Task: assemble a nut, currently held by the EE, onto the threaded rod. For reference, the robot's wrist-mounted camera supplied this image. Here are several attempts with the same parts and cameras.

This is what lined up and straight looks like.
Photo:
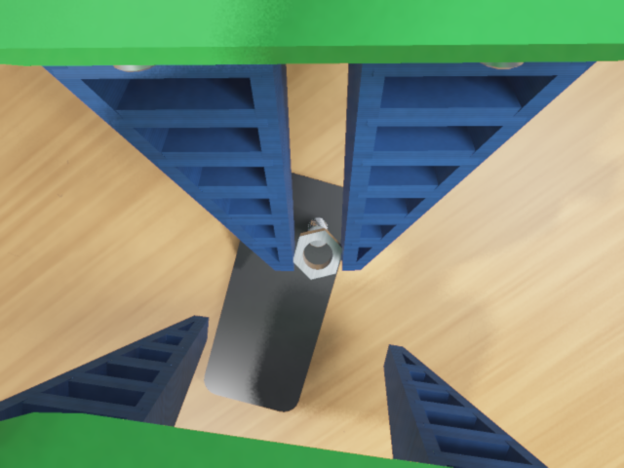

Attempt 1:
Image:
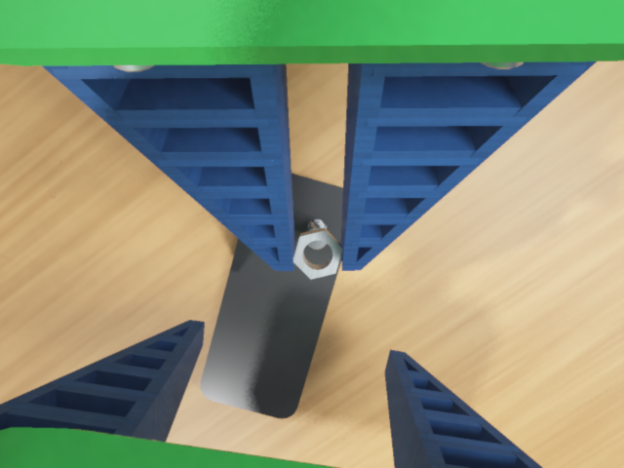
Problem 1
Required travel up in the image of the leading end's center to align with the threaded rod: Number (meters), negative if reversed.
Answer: 0.0001
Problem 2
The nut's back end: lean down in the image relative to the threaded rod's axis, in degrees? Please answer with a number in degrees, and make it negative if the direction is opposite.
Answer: 0
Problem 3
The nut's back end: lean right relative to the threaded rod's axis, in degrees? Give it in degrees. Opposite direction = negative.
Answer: 0

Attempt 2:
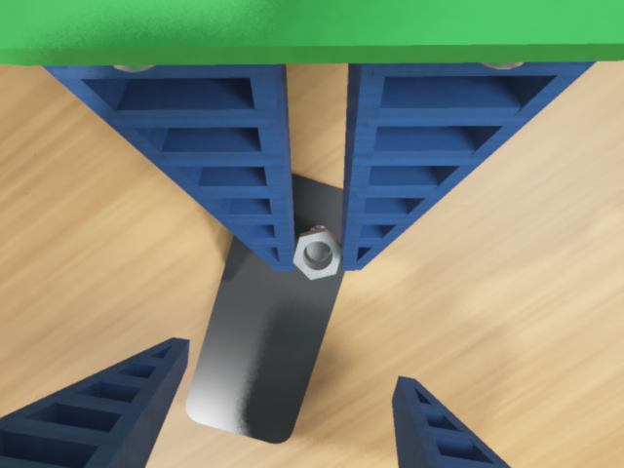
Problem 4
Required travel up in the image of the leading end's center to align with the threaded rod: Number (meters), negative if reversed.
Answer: -0.0001
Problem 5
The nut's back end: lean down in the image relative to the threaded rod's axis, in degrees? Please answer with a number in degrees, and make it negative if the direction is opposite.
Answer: 2
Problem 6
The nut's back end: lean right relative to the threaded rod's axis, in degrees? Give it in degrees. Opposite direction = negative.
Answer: -1

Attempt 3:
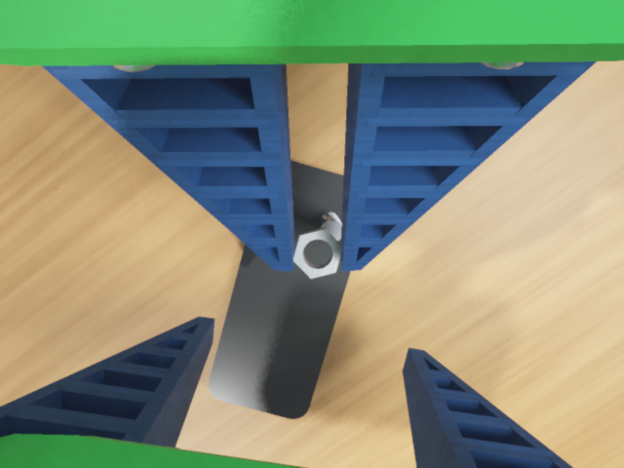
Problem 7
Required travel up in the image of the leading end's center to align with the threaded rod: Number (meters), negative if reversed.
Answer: 0.0027
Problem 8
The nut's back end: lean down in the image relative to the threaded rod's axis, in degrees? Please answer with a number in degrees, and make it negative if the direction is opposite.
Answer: -3
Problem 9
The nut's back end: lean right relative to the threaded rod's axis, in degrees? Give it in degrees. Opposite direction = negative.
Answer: 0

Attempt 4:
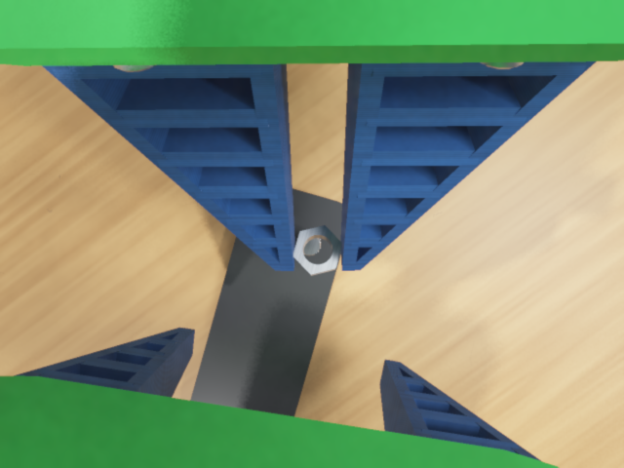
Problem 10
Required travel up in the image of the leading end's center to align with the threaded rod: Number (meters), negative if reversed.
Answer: 0.0008
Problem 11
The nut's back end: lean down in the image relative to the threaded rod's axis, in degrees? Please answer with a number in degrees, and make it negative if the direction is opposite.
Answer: -10
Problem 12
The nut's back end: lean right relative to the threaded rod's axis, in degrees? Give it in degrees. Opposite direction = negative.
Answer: 0

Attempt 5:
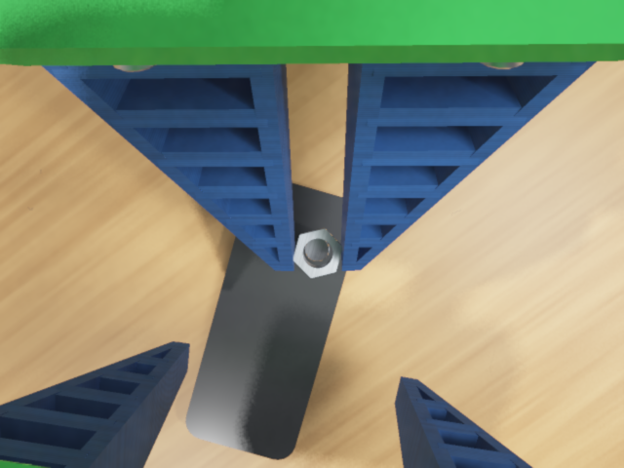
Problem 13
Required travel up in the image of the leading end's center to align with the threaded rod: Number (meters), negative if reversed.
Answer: 0.0000
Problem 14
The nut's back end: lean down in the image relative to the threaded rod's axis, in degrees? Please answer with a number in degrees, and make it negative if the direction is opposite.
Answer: 0
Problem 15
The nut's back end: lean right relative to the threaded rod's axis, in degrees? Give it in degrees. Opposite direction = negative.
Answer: 0

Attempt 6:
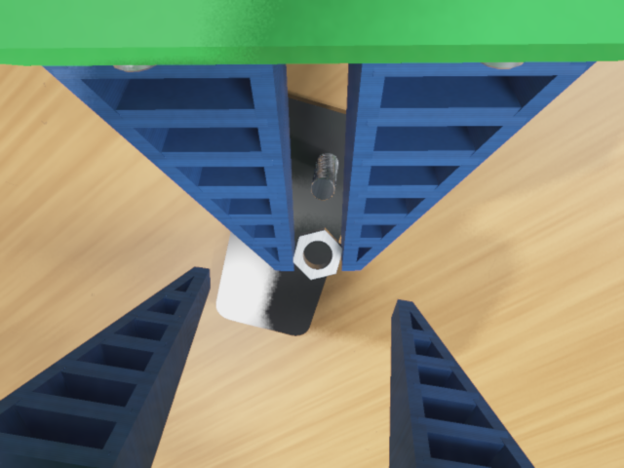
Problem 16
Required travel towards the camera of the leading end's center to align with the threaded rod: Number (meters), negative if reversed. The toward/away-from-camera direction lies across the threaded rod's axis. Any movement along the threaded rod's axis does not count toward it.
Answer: 0.0099
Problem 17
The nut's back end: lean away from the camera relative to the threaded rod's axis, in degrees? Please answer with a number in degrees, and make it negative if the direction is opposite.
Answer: -20
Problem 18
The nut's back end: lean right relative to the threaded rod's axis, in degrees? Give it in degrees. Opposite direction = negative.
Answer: 1

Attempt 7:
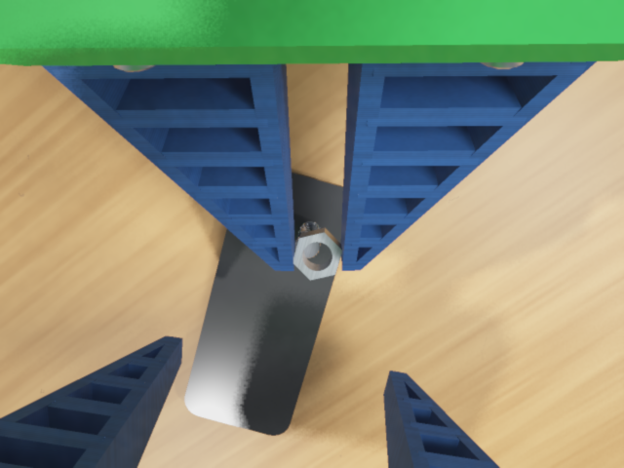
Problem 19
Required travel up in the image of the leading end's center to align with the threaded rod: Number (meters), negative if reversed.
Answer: 0.0002
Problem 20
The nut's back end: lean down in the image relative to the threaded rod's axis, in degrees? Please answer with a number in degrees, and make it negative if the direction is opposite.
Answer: 2
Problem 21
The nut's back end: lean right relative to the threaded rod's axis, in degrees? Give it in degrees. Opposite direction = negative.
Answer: -1
